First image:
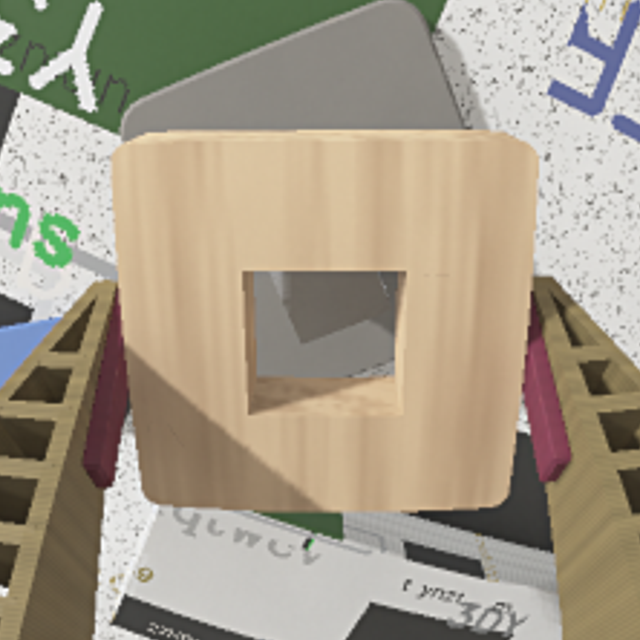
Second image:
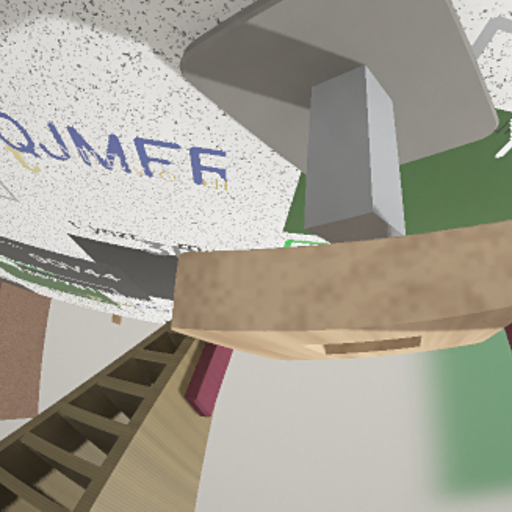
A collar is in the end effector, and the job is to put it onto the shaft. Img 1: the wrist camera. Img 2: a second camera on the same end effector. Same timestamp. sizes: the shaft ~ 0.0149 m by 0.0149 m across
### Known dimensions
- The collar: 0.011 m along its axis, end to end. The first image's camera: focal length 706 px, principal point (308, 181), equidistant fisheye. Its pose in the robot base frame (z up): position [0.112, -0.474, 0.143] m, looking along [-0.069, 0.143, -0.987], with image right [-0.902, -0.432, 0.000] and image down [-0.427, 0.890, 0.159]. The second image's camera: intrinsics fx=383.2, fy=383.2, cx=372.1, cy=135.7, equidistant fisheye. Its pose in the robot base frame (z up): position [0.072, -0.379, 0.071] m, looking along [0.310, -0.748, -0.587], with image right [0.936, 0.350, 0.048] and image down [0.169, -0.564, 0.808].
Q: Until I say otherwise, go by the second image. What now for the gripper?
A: Roll the collar 22° counterclockwise, as seen from its back end. Then guide it straight on.
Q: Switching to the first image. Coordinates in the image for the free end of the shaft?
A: (328, 284)
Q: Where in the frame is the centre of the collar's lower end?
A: (325, 313)
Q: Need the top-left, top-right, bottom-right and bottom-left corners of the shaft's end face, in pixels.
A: (263, 258), (357, 221), (392, 310), (301, 344)
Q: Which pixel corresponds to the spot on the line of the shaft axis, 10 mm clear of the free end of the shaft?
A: (330, 306)
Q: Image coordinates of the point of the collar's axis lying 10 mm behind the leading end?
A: (324, 342)
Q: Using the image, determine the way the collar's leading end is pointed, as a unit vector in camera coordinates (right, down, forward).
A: [0.03, -0.18, 0.98]
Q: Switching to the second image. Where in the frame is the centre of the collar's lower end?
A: (362, 288)
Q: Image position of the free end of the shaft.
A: (356, 233)
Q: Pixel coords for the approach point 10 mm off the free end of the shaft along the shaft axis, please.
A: (358, 282)
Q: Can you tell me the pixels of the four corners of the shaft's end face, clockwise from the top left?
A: (304, 228), (373, 211), (405, 236), (343, 250)
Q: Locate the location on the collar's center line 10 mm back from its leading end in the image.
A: (366, 340)
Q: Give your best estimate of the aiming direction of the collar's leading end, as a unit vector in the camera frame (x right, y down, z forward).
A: [-0.08, -0.79, 0.60]
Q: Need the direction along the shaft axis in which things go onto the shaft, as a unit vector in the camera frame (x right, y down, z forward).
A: [-0.05, -0.81, 0.59]
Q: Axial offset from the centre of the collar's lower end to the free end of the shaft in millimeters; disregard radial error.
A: 11.4 mm
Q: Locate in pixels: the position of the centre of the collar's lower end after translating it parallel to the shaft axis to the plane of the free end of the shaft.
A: (360, 232)
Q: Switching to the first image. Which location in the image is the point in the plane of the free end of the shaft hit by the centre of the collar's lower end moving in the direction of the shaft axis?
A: (323, 287)
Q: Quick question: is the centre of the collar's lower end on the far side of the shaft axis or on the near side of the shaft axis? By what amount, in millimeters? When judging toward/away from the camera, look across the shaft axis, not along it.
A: 0.4 mm to the far side
